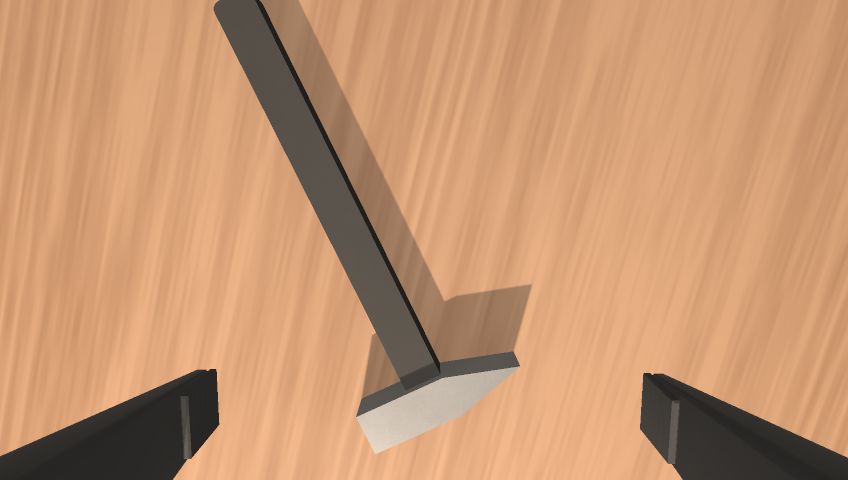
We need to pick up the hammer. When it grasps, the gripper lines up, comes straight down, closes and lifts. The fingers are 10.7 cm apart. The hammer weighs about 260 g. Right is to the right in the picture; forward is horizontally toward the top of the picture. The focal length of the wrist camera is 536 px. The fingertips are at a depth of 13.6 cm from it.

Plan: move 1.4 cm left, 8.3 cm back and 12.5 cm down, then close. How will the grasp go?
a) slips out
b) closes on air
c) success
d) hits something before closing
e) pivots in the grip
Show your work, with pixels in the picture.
Open fingertips: (296, 448) and (508, 450)
Their height above the table: 1.3 cm
Way in: clear.
The fingers overlap it by 0.8 cm from their tips.
They meet a corner or a slope.
That's too steep for friction to hold.
Answer: a

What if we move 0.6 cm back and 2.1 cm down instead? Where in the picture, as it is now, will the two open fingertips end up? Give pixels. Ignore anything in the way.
(247, 387) and (611, 390)

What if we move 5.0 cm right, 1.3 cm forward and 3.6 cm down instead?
(419, 311) and (758, 313)
